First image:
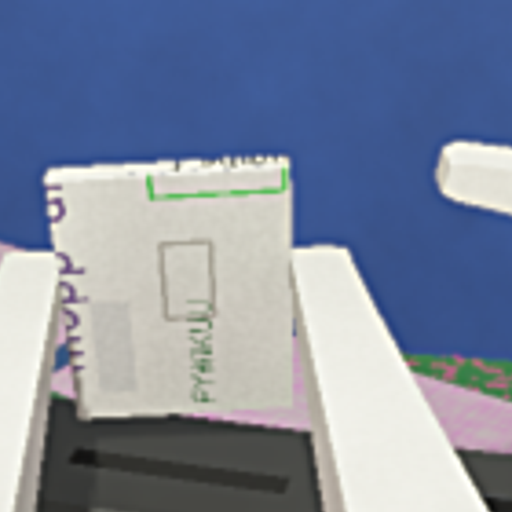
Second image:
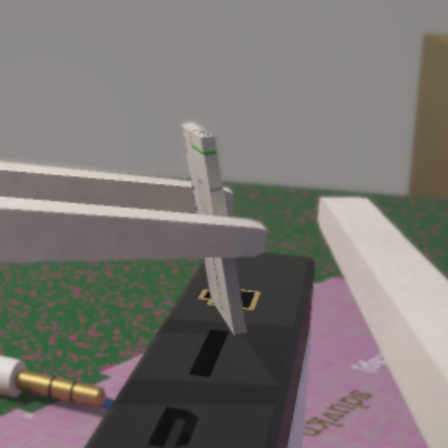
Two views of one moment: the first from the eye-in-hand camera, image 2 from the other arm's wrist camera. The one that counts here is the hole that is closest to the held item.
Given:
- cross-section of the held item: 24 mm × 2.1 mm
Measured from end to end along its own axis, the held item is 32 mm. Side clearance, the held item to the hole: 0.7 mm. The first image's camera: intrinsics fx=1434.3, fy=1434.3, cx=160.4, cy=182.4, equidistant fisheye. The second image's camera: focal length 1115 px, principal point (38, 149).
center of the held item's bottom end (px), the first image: (185, 408)
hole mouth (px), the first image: (177, 470)
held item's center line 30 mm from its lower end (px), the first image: (168, 184)
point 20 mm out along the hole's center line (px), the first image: (175, 311)
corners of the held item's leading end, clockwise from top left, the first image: (78, 407), (291, 395), (293, 408), (77, 419)
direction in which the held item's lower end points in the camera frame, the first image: [0.07, 0.83, 0.55]
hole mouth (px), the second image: (210, 351)
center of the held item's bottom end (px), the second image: (228, 315)
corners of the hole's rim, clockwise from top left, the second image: (210, 329), (229, 331), (209, 377), (188, 374)
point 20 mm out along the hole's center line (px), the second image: (217, 236)
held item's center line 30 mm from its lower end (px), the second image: (198, 140)
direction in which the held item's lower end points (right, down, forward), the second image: [0.18, 0.98, 0.10]
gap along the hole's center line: 6.8 mm
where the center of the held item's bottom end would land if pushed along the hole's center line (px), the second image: (225, 354)
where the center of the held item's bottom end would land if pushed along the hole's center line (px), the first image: (185, 459)

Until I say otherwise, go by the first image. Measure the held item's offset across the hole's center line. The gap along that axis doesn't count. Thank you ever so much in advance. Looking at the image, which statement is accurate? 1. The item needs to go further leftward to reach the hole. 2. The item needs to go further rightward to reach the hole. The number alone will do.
1

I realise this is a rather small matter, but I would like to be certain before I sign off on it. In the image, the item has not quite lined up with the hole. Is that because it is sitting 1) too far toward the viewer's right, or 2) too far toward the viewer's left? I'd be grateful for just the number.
1

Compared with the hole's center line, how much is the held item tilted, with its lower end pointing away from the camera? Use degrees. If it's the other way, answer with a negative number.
13

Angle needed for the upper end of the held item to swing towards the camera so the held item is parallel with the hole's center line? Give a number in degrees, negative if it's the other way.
-13

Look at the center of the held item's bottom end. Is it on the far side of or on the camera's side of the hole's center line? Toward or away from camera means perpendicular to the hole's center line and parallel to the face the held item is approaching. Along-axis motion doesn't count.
far side

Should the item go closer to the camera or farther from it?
Closer

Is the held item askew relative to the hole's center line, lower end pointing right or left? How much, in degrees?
right, 3°

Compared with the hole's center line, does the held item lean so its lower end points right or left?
right

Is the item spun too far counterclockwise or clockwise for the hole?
Counterclockwise

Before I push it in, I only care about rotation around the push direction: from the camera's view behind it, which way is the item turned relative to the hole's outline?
Counterclockwise

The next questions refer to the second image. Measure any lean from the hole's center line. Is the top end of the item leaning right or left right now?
Left

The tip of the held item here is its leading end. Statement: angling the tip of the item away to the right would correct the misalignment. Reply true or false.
false
